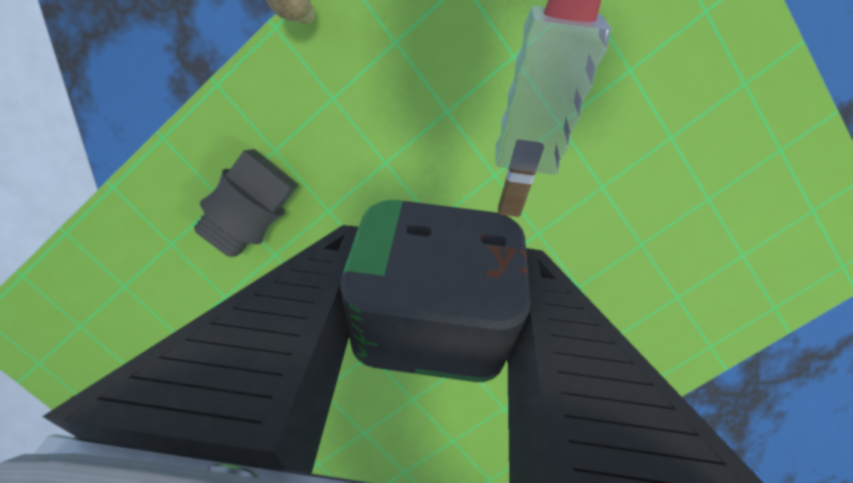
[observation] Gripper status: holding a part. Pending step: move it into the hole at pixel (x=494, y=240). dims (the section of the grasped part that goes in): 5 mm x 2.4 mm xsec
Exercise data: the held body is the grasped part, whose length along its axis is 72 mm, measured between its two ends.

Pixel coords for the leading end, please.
(508, 212)
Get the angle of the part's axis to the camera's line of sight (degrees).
51
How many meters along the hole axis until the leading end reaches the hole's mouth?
0.002 m
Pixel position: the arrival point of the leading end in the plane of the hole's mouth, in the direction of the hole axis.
(506, 220)
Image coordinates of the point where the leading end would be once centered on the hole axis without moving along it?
(496, 232)
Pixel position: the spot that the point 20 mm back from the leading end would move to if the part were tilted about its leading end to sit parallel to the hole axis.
(534, 125)
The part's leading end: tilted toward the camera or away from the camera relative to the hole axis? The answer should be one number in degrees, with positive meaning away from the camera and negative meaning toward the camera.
-1
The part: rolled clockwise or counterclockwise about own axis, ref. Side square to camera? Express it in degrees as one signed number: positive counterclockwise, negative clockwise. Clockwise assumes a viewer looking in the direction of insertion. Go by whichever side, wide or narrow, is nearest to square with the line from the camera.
12
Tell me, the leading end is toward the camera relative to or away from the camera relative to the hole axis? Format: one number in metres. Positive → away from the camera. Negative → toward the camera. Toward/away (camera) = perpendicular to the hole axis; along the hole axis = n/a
0.007
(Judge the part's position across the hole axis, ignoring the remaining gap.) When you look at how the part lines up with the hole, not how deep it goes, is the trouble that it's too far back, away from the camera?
Yes
